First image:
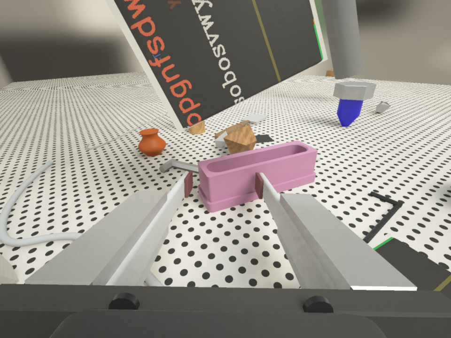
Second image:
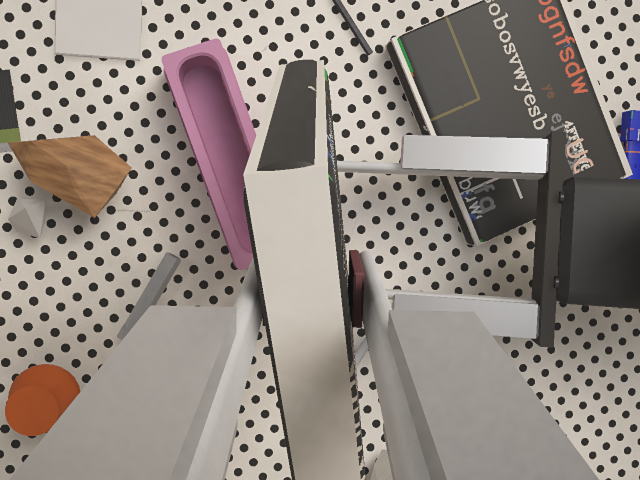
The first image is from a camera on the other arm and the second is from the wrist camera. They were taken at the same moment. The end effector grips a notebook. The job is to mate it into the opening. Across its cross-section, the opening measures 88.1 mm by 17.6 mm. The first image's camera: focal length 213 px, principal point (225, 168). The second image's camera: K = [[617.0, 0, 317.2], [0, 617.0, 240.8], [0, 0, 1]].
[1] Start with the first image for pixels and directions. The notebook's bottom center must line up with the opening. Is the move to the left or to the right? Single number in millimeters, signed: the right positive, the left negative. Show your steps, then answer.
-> Bottom at (250, 95), opening at (259, 156)
Gap along the axis ≈ 52.8 mm
Pushed straight in, it lands at (248, 177)
Its miss has a component of 10.0 px to the left
Scale that way ≈ 1.37 px/mm
Offset = 10.0 / 1.37 = 7.3 mm
Final answer: 7.3
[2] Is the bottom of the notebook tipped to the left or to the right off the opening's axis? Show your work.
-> Bottom at (250, 95)
30 mm back along its center line: (227, 37)
If it were straight, that would be at (251, 30)
The difference has a component of 23.9 px to the left
At about 2.05 px/mm, that's 23.9 / 2.05 = 11.7 mm
Its rear end leans asin(11.7 / 30) = 23° that way, so its bottom points to the right
Final answer: right
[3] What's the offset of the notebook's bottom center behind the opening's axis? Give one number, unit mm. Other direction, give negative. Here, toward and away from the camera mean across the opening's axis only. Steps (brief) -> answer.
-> Bottom at (250, 95), opening at (259, 156)
Gap along the axis ≈ 52.8 mm
Pushed straight in, it lands at (248, 177)
Its miss has a component of 21.9 px toward the viewer
Scale that way ≈ 0.65 px/mm
Offset = 21.9 / 0.65 = 33.7 mm
Final answer: -33.7
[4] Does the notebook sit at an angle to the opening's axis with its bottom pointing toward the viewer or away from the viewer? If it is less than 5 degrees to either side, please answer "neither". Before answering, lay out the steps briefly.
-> If it were straight, the notebook would be seen about 80° from end-on
It's seen about 83° from end-on
Its rear end leans 83 - 80 = 3° away from the viewer, so its bottom points toward the viewer
Final answer: neither
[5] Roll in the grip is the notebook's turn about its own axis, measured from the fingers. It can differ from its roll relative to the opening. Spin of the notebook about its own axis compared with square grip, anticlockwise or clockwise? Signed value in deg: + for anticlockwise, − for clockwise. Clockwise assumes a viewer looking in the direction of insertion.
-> 7
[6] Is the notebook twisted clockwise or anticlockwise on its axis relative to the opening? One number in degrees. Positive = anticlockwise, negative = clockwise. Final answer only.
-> -12
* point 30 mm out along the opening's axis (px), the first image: (261, 119)
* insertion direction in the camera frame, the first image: [0.04, 0.87, 0.49]
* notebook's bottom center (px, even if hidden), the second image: (316, 185)
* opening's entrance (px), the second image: (228, 155)
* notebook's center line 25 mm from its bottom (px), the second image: (315, 212)
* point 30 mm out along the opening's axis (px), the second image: (226, 150)
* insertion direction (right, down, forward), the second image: [-0.11, -0.06, 0.99]
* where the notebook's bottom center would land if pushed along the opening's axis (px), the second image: (302, 188)
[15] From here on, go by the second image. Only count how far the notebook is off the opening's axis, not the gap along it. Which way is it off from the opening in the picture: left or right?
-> Right
